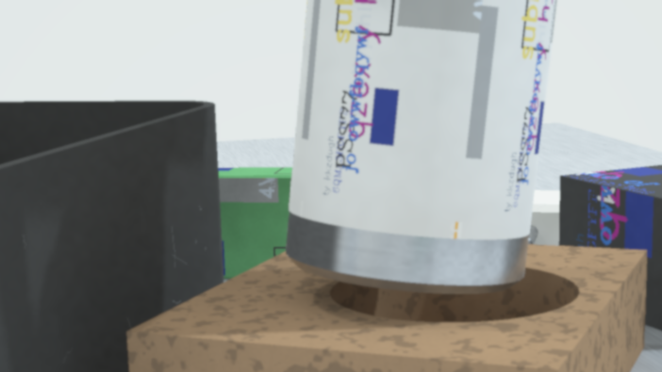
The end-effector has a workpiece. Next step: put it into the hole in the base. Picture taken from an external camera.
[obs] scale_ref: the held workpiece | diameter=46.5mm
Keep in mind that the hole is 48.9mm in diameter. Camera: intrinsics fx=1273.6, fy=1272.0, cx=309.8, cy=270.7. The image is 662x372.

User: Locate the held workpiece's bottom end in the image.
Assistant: (403, 272)

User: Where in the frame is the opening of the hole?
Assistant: (453, 289)

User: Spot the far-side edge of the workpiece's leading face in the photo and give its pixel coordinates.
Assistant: (404, 256)

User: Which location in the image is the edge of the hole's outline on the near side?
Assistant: (456, 322)

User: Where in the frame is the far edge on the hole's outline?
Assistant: (450, 262)

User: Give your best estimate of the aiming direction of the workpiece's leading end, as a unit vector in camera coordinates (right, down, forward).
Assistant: [-0.09, 0.98, 0.16]

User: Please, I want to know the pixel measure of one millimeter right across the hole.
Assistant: 5.1

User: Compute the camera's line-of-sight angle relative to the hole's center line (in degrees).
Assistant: 76

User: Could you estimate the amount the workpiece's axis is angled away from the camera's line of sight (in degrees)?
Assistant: 81

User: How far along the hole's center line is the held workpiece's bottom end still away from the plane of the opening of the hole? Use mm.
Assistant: 4.5 mm

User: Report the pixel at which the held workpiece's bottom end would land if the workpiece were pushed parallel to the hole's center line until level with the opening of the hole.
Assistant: (403, 294)

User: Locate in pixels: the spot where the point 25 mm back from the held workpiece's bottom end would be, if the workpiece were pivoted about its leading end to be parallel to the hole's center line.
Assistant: (400, 144)

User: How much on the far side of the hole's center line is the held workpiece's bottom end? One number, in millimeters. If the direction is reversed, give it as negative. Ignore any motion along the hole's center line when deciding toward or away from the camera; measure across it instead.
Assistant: -3.5

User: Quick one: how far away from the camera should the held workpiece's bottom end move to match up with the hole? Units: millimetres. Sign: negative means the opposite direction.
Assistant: 3.5

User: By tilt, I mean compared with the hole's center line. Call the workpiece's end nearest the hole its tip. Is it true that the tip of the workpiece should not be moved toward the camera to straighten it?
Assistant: Yes

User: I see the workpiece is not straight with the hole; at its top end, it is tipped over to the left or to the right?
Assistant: It is tipped to the right.

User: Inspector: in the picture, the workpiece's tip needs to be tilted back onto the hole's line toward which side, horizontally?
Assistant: Right
